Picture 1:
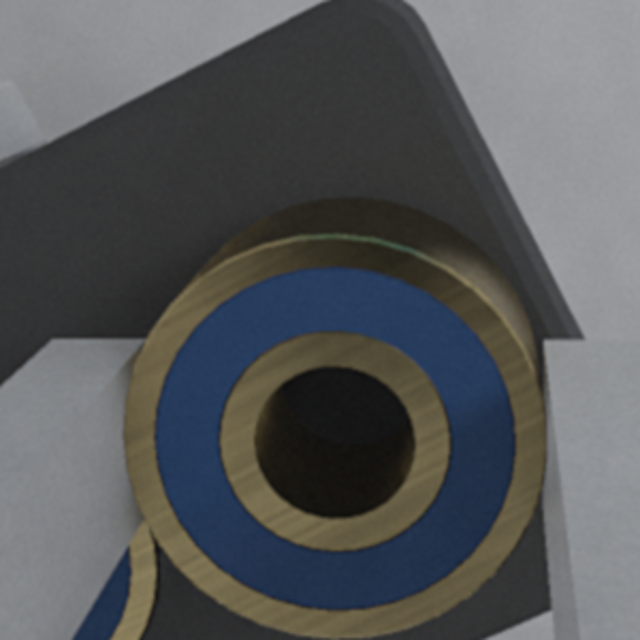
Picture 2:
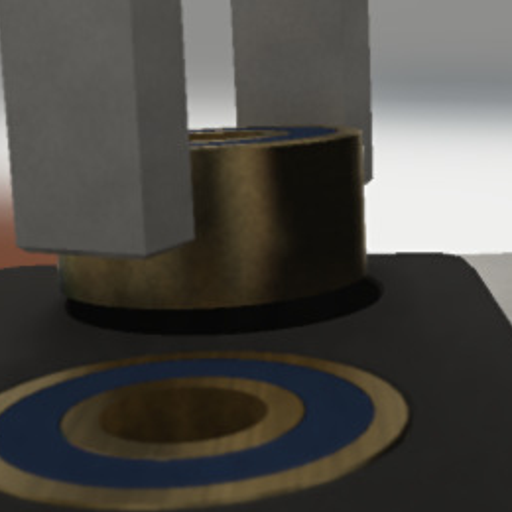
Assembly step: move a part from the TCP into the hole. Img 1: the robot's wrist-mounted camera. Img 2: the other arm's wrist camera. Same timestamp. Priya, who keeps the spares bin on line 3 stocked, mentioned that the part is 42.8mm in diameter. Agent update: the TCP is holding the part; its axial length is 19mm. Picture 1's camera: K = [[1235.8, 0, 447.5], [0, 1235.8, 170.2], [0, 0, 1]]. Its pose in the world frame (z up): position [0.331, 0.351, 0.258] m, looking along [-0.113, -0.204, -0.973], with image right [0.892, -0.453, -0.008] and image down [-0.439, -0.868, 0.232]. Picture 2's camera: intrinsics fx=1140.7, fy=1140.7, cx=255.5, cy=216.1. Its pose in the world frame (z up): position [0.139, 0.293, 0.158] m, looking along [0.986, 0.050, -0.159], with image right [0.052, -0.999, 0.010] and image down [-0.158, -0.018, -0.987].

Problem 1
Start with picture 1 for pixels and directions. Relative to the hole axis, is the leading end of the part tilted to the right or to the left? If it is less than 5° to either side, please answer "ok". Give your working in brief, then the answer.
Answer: Leading end at (352, 378)
10 mm back along its center line: (344, 409)
If it were straight, that would be at (342, 411)
The difference has a component of 1.3 px to the right
At about 9.3 px/mm, that's 1.3 / 9.3 = 0.1 mm
Its back end leans asin(0.1 / 10) = 1° that way, so its leading end points to the left
So: ok

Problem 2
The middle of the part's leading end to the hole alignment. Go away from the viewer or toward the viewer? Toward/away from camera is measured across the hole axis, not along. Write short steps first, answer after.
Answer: Picture 1: leading end at (352, 378), hole at (344, 391)
Picture 2: leading end at (214, 275), hole at (224, 293)
Let g be the gap along the axis, d the offset away from picture 1's camera, and s the offset to the right in picture 1
s ≈ 0.4 mm
In picture 1 it looks -1.6 mm out along the axis: 0.37 g + 0.93 d = -1.6
In picture 2 it looks 2.6 mm out along the axis: 0.97 g - 0.17 d + 0.14 s = 2.6
Solving: g = 2.2 mm, d = -2.6 mm
So: away

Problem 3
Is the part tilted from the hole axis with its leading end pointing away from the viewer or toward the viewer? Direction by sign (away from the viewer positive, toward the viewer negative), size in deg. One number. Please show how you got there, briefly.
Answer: Leading end at (352, 378)
10 mm back along its center line: (344, 409)
If it were straight, that would be at (342, 411)
The difference has a component of 1.9 px toward the viewer
At about 8.77 px/mm, that's 1.9 / 8.77 = 0.2 mm
Its back end leans asin(0.2 / 10) = 1° that way, so its leading end points away from the viewer
So: +1

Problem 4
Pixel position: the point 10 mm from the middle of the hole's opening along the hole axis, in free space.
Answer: (333, 424)

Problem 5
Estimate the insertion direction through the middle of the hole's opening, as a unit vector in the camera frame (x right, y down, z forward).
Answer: [0.04, -0.19, 0.98]

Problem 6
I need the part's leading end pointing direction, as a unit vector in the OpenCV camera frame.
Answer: [0.02, -0.17, 0.99]

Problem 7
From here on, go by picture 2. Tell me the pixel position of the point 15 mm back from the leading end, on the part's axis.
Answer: (208, 168)

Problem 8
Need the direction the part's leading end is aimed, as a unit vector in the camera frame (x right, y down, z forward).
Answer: [0.05, 0.99, 0.13]

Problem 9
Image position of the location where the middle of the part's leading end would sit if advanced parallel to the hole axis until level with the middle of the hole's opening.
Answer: (214, 290)

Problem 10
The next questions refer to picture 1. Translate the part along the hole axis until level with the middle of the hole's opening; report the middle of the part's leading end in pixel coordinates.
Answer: (354, 372)

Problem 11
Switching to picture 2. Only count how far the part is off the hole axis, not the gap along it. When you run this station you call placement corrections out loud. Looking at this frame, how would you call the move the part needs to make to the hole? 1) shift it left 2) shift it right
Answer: 2

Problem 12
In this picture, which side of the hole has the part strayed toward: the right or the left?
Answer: It has strayed toward the left.
